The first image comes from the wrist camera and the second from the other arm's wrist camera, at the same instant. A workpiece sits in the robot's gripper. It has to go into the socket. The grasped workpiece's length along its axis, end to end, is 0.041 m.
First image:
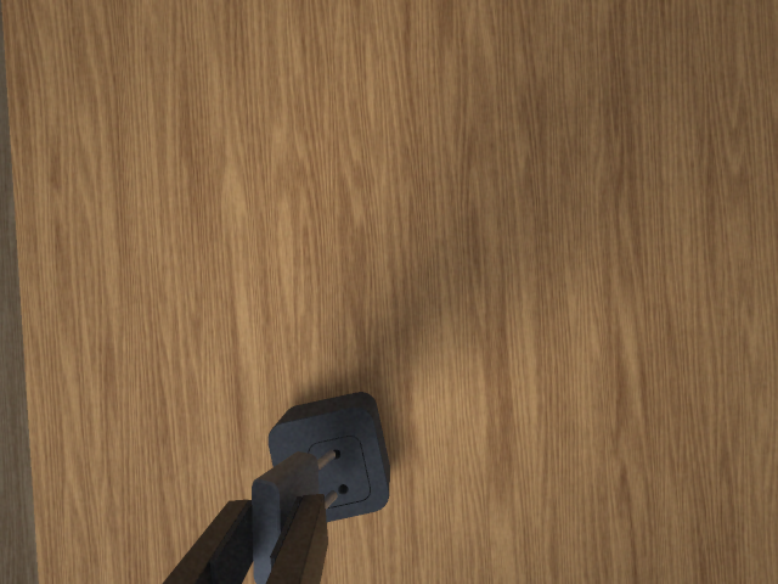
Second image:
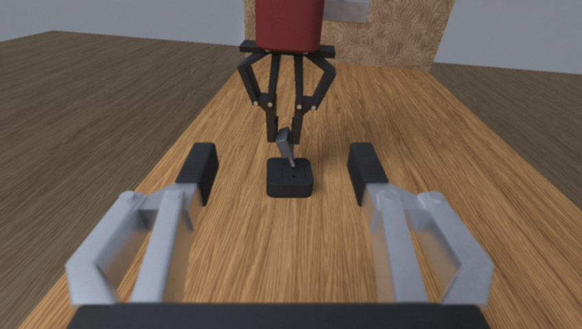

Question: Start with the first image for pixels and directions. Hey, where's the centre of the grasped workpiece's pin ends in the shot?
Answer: (333, 474)
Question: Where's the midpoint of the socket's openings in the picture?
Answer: (339, 471)
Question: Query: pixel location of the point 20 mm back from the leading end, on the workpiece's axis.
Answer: (305, 499)
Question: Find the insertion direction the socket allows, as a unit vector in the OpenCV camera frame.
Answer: [-0.01, -0.01, 1.00]
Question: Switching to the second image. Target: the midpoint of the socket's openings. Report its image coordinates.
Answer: (293, 171)
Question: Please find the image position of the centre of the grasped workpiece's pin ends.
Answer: (293, 162)
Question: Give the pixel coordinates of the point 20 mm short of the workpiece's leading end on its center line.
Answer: (288, 148)
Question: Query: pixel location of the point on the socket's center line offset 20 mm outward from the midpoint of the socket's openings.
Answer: (294, 158)
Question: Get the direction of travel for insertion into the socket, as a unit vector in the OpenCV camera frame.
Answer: [-0.06, 0.82, 0.58]
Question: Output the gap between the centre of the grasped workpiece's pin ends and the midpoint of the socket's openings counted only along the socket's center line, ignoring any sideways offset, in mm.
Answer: 10
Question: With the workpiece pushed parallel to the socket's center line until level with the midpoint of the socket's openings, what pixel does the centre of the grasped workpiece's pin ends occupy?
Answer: (293, 168)
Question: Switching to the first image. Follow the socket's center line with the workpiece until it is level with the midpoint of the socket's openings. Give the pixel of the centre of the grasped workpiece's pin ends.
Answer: (337, 461)
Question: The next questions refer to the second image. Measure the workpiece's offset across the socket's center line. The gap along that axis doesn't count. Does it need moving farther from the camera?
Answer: No.
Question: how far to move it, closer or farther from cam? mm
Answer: closer, 6 mm
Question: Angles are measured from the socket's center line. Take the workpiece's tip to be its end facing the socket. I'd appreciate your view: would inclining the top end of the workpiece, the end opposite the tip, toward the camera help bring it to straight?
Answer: Yes
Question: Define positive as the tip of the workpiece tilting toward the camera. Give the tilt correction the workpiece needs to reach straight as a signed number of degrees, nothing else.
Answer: -5.1
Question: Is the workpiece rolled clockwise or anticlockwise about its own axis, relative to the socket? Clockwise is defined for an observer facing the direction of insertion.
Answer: Clockwise
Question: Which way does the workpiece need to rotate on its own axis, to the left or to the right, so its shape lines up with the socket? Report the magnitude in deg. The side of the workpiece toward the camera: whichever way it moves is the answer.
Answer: 7.7 deg right
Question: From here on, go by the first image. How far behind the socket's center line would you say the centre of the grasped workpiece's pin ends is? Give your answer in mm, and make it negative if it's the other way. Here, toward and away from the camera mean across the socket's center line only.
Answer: -5
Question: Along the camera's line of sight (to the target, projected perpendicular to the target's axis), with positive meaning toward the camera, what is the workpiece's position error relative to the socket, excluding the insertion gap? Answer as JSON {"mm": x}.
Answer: {"mm": 5}
